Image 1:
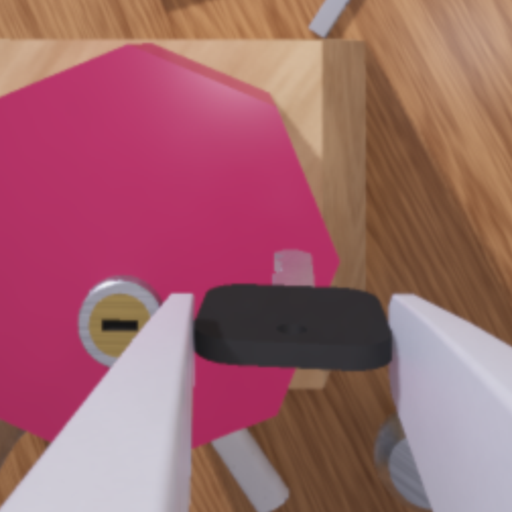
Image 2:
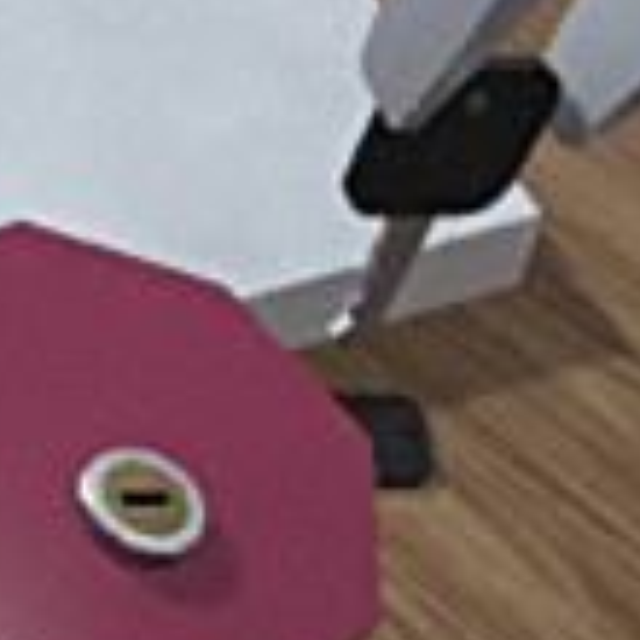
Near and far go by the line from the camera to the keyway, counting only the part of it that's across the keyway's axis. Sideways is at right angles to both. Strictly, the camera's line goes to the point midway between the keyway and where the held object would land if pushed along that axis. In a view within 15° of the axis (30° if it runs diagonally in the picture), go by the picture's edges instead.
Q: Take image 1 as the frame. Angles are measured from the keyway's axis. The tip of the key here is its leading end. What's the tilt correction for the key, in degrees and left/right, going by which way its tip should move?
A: 4° left
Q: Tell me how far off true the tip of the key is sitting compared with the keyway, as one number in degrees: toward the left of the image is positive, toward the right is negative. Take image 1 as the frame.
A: -4°
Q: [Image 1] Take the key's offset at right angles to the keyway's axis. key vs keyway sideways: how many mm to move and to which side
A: 31.5 mm, left
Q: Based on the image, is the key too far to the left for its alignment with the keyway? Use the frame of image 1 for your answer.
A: No
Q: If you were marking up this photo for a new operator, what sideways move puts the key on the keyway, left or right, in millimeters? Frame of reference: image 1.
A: Left, 31.5 mm
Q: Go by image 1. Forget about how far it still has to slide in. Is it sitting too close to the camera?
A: Yes
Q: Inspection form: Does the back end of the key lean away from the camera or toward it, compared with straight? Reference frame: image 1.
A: The back end leans 2° toward the camera.
